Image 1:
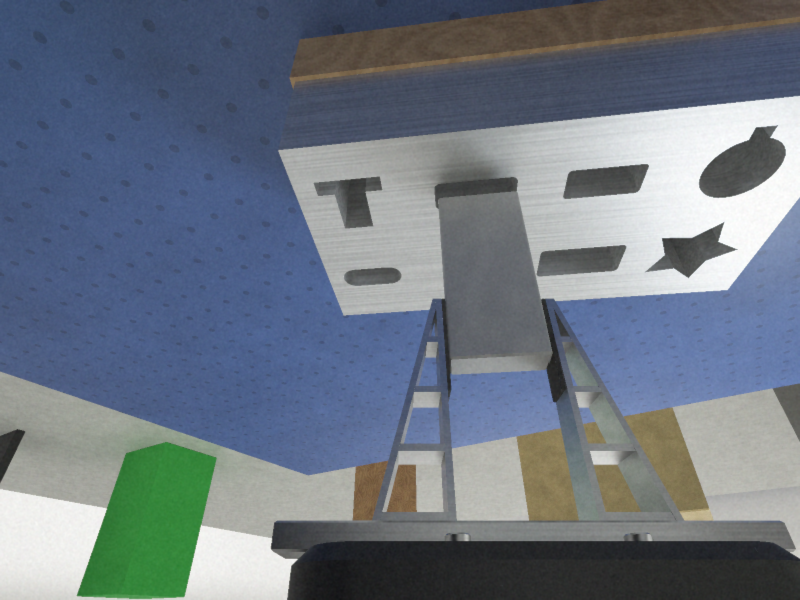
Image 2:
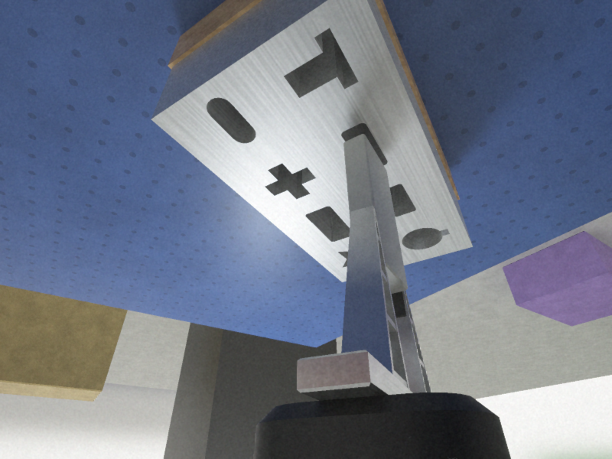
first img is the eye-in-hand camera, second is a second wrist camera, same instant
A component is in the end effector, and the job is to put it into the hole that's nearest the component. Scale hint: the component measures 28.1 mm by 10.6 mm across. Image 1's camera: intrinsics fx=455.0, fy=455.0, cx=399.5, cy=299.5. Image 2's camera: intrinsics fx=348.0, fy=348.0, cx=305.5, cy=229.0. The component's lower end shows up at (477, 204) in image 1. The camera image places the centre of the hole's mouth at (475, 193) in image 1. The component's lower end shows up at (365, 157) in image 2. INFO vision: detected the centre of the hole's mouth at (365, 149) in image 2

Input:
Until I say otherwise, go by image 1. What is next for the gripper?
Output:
It's lined up and straight, so slide it straight in.
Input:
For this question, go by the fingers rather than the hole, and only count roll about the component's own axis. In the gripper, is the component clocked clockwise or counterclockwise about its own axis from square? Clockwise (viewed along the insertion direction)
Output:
Counterclockwise
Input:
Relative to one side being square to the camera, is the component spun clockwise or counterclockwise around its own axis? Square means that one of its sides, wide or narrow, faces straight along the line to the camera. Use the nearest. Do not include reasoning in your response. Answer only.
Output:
Clockwise
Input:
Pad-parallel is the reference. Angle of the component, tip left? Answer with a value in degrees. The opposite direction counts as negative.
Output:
0
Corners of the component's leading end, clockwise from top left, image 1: (439, 198), (516, 191), (513, 211), (440, 217)
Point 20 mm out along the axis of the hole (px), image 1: (481, 233)
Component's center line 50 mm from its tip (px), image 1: (493, 320)
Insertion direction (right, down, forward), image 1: [0.00, -0.81, 0.58]
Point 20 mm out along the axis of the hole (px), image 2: (369, 179)
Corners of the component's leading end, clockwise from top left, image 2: (344, 142), (363, 133), (385, 170), (368, 177)
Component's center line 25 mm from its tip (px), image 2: (371, 197)
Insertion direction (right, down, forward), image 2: [0.00, -0.81, 0.58]
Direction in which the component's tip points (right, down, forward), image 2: [0.01, -0.81, 0.58]
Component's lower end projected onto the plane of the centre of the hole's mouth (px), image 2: (364, 149)
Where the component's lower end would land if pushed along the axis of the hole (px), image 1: (475, 194)
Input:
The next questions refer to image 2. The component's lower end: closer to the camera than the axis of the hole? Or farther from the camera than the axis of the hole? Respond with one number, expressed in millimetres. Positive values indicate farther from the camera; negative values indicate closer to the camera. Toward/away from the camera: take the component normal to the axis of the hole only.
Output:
0.2
